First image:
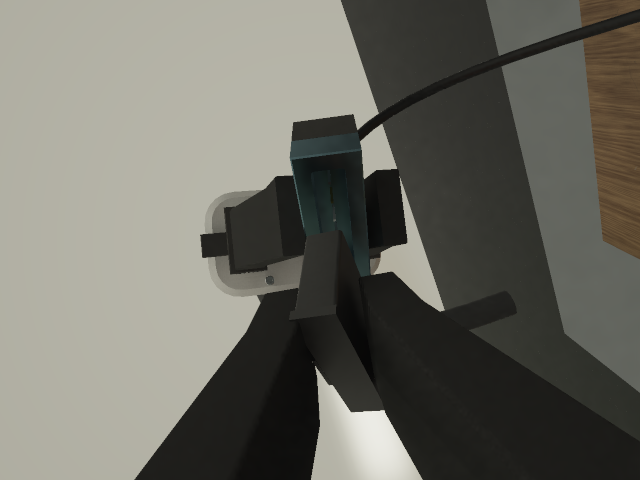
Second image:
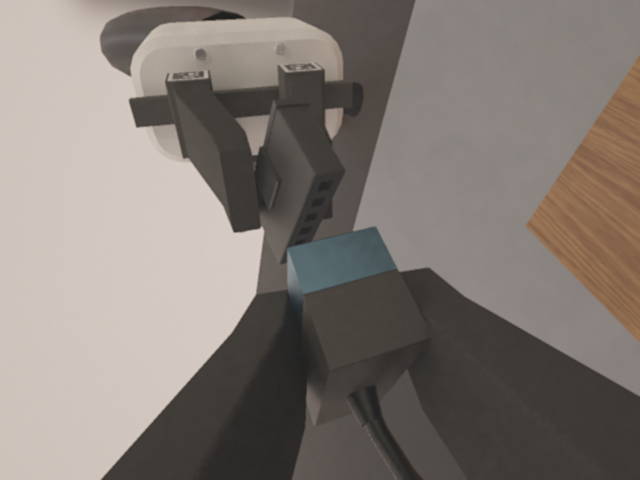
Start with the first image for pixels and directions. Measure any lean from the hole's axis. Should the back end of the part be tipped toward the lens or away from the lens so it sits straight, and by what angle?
Toward the lens, 5.8°
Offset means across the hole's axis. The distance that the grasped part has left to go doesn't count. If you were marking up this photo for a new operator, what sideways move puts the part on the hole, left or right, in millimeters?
Left, 1.9 mm
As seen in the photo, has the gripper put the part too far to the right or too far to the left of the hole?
It has put it too far to the right.
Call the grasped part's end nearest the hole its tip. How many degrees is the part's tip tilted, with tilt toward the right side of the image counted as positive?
6.4°
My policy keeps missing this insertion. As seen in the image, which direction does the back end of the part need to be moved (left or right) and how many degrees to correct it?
Right, 6.4 degrees
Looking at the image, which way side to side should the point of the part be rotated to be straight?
Left
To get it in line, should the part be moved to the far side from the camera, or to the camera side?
To the camera side, 4.2 mm.
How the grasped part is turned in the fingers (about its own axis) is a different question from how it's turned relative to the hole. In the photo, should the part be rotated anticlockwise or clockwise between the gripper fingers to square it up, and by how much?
It should be rotated 12.0° clockwise between the fingers.
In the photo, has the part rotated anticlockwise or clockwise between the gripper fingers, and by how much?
It has rotated 12.0° anticlockwise between the fingers.
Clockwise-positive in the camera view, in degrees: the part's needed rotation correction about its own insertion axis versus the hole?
11.6°
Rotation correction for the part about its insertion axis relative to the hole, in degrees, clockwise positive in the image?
+11.6
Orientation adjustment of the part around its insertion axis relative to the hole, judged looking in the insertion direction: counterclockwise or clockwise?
clockwise
